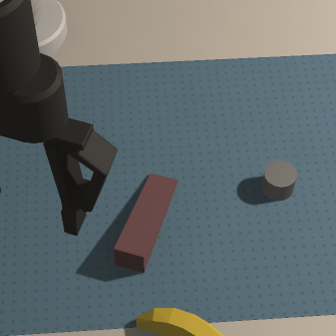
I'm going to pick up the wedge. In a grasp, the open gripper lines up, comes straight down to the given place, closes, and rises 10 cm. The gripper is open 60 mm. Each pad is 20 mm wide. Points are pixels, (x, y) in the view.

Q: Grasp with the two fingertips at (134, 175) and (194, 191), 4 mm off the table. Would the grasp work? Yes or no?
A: Yes
